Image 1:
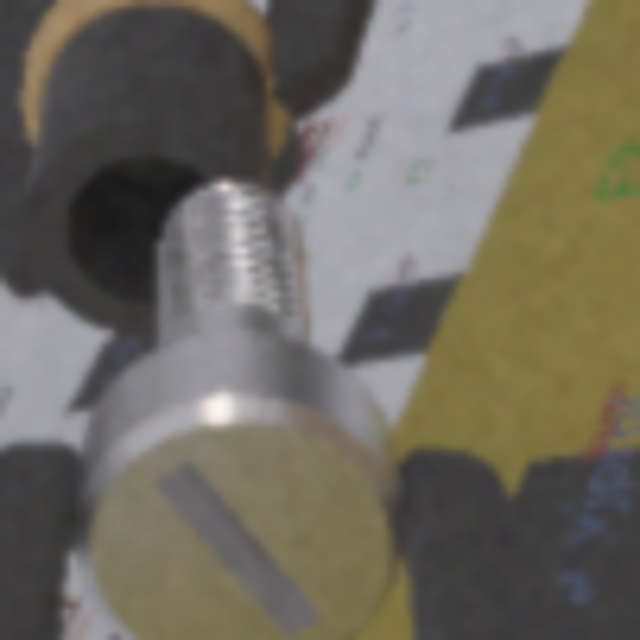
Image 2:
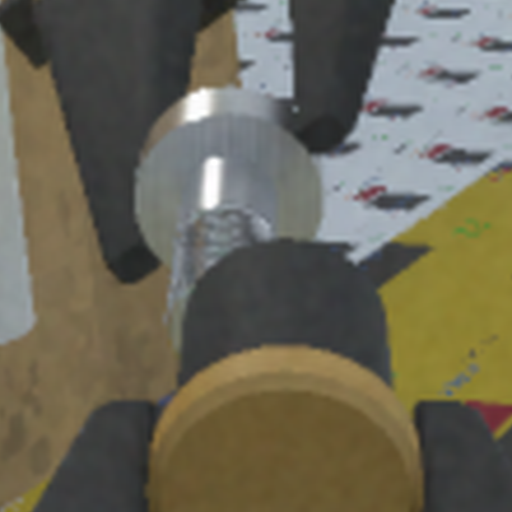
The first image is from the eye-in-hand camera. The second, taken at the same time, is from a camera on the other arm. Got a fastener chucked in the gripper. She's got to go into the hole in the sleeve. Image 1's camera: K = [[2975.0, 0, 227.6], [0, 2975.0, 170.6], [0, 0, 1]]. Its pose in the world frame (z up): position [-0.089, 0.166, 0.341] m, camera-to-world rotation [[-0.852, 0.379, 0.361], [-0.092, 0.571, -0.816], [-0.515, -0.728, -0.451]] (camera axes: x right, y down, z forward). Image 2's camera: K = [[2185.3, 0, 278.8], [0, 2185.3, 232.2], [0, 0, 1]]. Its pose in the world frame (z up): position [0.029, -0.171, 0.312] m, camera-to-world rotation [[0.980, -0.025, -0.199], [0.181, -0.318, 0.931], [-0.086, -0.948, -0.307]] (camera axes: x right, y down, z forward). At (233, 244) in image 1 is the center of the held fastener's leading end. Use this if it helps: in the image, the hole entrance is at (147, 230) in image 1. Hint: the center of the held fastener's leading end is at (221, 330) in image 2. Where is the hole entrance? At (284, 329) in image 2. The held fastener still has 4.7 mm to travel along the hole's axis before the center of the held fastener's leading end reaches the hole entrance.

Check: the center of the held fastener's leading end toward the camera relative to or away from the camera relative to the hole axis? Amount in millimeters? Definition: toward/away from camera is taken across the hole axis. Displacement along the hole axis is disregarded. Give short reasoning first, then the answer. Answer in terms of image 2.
Image 2: tip at (221, 330), hole at (284, 329)
Image 1: tip at (233, 244), hole at (147, 230)
Let g be the gap along the axis, d the offset away from image 2's camera, and s the offset to the right in image 2
s ≈ -5.5 mm
In image 2 it looks -0.1 mm out along the axis: 0.45 g - 0.89 d - 0.03 s = -0.1
In image 1 it looks 0.5 mm out along the axis: 0.43 g + 0.67 d + 0.6 s = 0.5
Solving: g = 4.7 mm, d = 2.7 mm
So: 2.7 mm away
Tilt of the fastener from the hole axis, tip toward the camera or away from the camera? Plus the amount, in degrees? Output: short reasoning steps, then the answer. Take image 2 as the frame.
Tip at (221, 330)
30 mm back along its center line: (229, 200)
If it were straight, that would be at (228, 193)
The difference has a component of 6.8 px away from the camera
At about 9.15 px/mm, that's 6.8 / 9.15 = 0.7 mm
Its back end leans asin(0.7 / 30) = 1° that way, so its tip points toward the camera
So: 1° toward
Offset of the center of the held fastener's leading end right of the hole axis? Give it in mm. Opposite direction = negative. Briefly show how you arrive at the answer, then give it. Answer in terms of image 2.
Tip at (221, 330), hole at (284, 329)
Gap along the axis ≈ 4.7 mm
Pushed straight in, it lands at (219, 355)
Its miss has a component of 64.4 px left
Scale that way ≈ 11.71 px/mm
Offset = 64.4 / 11.71 = 5.5 mm
So: -5.5
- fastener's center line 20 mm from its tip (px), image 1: (236, 389)
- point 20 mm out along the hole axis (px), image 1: (139, 365)
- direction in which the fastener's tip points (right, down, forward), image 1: [-0.01, -0.43, 0.90]
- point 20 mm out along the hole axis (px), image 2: (284, 231)
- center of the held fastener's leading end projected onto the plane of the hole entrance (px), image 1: (233, 214)
